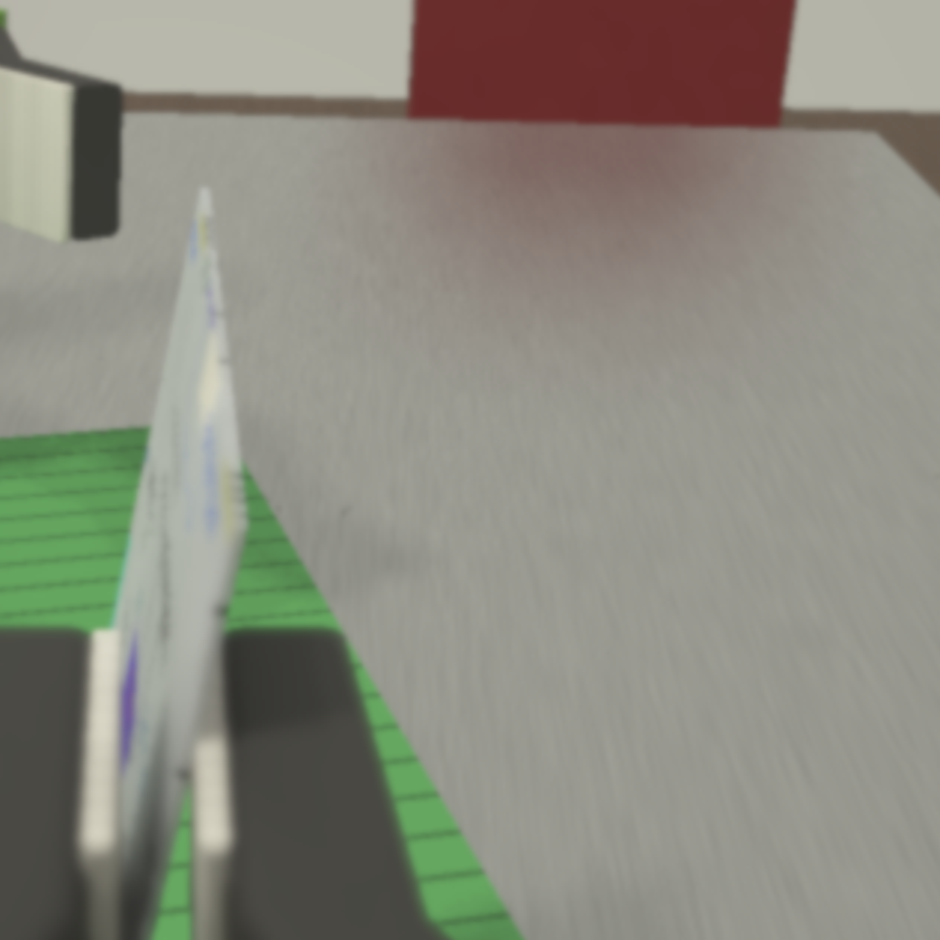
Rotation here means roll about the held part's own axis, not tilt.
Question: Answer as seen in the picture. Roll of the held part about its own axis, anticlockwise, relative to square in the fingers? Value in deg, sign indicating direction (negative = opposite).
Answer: -11
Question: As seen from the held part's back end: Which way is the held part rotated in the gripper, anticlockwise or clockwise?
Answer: clockwise
